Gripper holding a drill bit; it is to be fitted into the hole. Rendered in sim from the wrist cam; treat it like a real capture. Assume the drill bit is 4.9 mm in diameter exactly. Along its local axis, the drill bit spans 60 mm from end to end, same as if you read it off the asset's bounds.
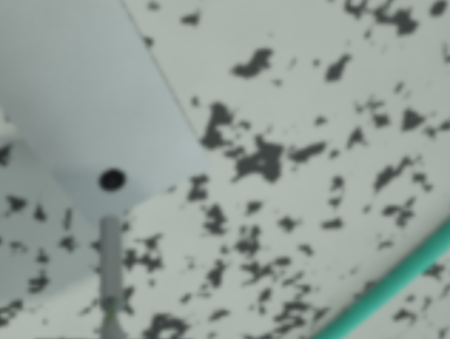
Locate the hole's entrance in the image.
(112, 180)
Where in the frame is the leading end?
(110, 222)
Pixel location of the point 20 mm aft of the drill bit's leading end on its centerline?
(111, 283)
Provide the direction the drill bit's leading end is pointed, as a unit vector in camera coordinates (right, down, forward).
[0.00, -0.59, 0.80]
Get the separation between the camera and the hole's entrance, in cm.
16.5 cm
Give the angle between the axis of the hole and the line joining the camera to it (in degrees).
36.7
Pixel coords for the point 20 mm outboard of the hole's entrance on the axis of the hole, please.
(128, 234)
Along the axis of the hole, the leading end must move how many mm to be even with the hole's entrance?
14 mm
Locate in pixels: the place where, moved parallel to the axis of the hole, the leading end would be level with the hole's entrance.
(100, 185)
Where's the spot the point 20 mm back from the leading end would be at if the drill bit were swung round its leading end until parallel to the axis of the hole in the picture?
(127, 285)
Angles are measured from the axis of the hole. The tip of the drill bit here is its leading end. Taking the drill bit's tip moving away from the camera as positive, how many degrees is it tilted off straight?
4.2°
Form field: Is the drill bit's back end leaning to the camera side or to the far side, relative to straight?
The back end leans 4.2° to the camera side.
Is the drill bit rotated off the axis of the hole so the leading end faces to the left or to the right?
right
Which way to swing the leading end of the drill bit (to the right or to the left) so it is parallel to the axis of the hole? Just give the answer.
left
